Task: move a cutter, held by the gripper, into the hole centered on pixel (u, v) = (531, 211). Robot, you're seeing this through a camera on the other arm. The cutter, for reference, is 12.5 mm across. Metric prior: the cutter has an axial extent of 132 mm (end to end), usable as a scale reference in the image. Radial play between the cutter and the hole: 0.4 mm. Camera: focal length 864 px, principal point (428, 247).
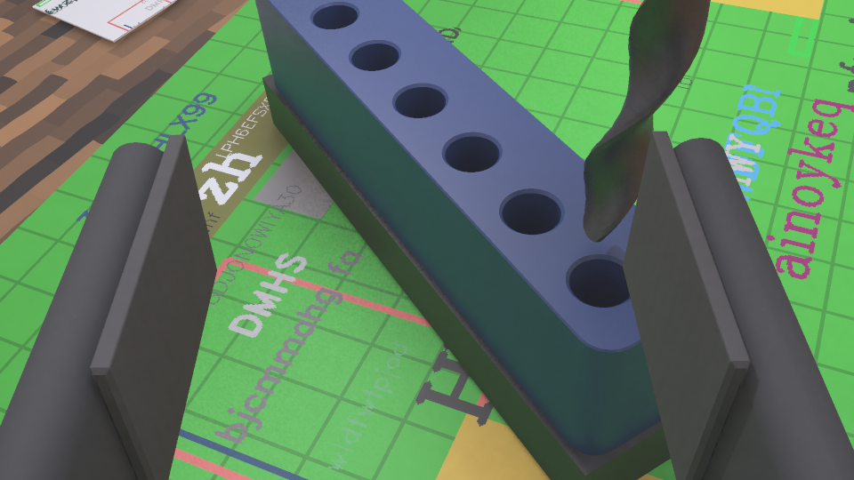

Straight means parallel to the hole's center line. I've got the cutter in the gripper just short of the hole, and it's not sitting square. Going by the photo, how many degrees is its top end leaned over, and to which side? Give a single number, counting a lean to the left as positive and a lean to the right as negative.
-11°
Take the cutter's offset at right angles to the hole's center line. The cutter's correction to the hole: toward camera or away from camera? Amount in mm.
Away from camera, 9 mm.
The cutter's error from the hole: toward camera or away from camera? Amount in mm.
Toward camera, 9 mm.
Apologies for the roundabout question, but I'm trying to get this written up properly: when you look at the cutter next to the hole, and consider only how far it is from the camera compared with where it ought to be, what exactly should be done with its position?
Move it farther from the camera
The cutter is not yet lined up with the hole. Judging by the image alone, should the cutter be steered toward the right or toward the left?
Toward the left
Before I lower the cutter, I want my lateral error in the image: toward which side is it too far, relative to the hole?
The right.
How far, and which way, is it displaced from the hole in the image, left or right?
14 mm right
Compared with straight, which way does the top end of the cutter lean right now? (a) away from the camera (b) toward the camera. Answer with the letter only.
a
